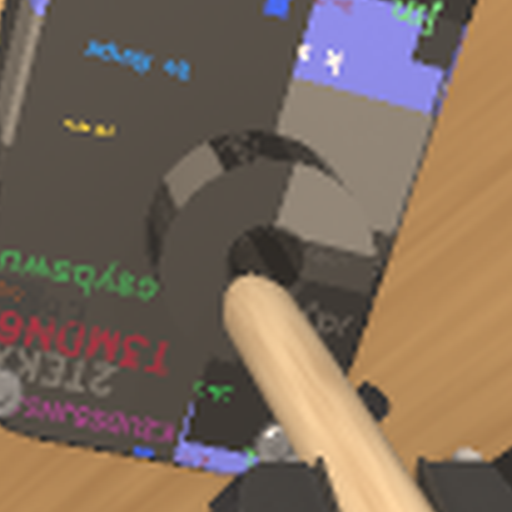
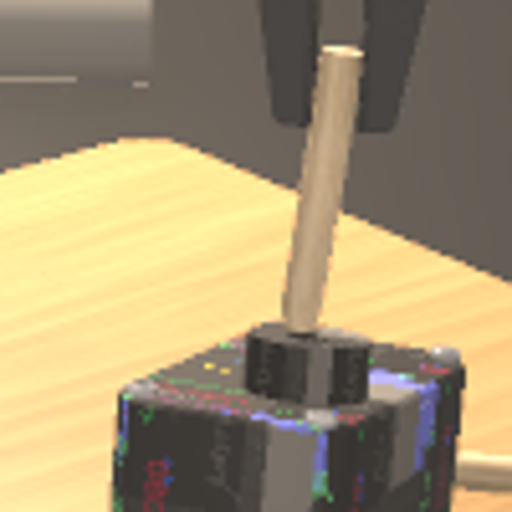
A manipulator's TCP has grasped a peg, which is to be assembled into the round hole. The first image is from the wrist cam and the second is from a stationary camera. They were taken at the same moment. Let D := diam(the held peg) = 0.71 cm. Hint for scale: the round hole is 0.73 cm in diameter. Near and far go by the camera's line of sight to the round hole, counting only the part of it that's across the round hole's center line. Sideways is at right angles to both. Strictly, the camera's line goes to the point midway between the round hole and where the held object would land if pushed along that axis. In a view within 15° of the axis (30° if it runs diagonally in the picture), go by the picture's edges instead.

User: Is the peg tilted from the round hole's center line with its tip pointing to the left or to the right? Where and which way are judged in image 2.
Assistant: left
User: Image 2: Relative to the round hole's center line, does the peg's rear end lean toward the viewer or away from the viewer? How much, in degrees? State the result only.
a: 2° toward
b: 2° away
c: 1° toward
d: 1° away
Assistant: a
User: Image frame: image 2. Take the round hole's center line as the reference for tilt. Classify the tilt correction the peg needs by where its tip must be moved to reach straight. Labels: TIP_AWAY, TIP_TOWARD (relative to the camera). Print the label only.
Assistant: TIP_TOWARD
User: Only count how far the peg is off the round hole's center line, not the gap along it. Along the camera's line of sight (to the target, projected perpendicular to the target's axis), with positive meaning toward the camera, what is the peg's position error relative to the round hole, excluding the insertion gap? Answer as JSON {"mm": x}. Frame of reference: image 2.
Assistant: {"mm": 2.6}
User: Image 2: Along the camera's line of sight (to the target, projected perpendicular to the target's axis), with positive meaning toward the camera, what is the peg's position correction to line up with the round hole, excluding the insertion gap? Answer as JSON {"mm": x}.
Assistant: {"mm": -2.6}
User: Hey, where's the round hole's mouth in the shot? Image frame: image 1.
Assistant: [268, 266]
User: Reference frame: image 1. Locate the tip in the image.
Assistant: [249, 297]
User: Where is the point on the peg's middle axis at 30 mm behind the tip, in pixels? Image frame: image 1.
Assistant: [343, 450]
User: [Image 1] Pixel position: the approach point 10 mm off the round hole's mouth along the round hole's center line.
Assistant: [290, 305]
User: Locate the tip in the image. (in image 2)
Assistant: [297, 328]
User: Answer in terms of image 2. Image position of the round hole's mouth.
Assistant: [310, 335]
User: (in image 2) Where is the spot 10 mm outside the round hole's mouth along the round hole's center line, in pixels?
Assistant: [315, 277]
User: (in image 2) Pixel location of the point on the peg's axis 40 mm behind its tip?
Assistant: [337, 93]
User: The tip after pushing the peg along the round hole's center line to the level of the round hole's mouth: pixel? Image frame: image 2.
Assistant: [297, 337]
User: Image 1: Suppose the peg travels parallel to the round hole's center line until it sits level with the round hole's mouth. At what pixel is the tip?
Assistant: [246, 292]
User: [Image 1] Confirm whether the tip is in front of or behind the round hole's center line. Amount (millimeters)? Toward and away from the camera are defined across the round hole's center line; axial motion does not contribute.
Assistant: behind, 1.4 mm
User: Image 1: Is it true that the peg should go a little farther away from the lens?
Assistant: No
